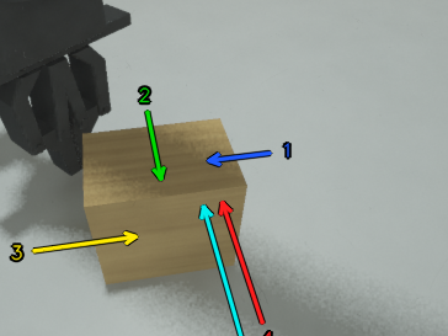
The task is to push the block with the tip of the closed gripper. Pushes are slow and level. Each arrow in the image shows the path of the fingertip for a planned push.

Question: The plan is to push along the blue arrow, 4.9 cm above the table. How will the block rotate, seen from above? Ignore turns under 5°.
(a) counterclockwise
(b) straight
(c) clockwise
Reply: b

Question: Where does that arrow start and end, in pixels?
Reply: From (269, 153) to (209, 160)
